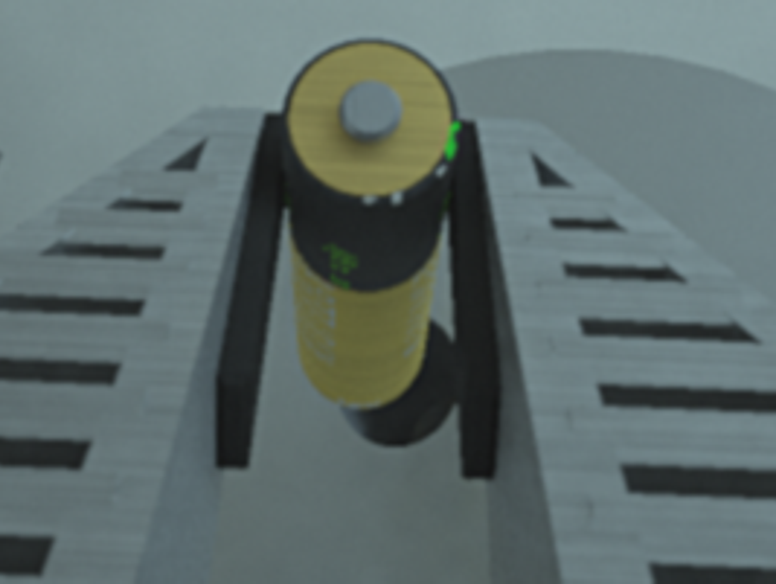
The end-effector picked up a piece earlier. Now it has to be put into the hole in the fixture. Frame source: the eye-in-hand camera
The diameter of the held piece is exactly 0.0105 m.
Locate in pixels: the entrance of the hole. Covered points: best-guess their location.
[397, 377]

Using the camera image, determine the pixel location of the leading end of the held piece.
[360, 341]

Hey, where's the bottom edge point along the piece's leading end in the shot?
[359, 407]

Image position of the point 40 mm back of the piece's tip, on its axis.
[368, 144]

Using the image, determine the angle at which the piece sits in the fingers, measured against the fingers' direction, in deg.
53.7 degrees

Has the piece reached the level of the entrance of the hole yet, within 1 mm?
No

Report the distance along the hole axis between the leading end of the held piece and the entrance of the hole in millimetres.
12.0 mm

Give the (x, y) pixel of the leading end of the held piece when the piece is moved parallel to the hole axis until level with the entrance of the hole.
[394, 382]

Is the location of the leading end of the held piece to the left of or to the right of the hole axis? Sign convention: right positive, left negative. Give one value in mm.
-0.3

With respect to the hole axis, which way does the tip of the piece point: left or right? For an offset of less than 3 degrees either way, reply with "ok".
Left

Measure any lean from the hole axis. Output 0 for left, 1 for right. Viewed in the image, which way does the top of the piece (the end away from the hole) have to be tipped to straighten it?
0

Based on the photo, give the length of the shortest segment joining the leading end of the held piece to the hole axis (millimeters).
0.6 mm
